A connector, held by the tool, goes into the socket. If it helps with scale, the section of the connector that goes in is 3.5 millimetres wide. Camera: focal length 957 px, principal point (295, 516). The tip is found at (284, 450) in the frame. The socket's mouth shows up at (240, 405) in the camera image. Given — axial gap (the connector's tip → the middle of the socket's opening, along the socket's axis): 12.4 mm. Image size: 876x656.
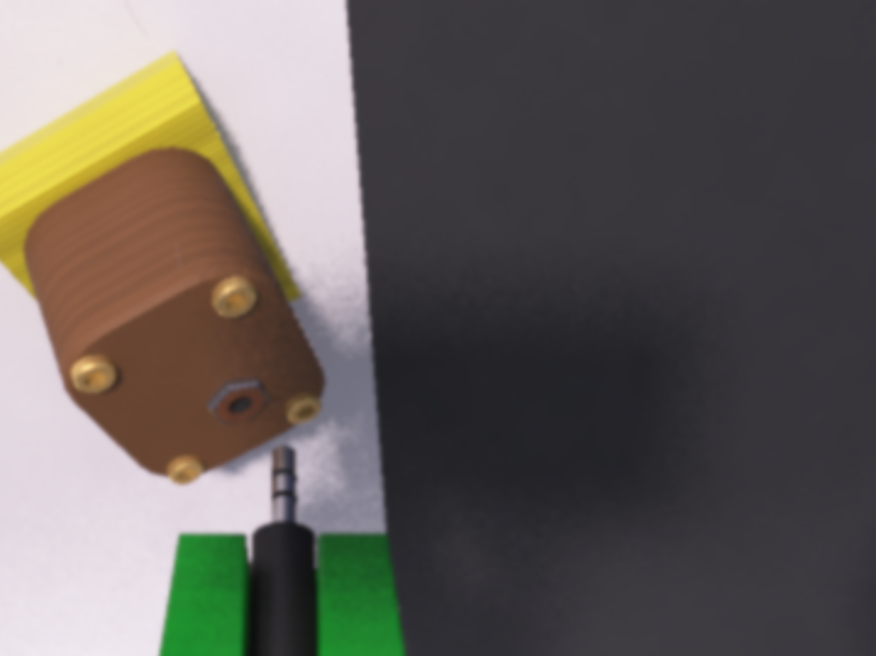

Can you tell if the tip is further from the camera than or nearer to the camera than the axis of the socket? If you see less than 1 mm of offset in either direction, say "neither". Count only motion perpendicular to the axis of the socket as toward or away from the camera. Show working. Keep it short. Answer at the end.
Tip at (284, 450), socket at (240, 405)
Gap along the axis ≈ 12.4 mm
Pushed straight in, it lands at (255, 385)
Its miss has a component of 12.1 px nearer to the camera
Scale that way ≈ 4.19 px/mm
Offset = 12.1 / 4.19 = 2.9 mm
Final answer: nearer

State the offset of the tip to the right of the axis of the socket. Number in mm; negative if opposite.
3.2

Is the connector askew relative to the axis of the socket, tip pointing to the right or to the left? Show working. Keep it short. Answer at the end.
Tip at (284, 450)
30 mm back along its center line: (282, 650)
If it were straight, that would be at (367, 635)
The difference has a component of 83.1 px to the left
At about 8.13 px/mm, that's 83.1 / 8.13 = 10.2 mm
Its rear end leans asin(10.2 / 30) = 20° that way, so its tip points to the right
Final answer: right
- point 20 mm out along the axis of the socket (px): (286, 512)
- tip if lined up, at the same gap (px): (268, 469)
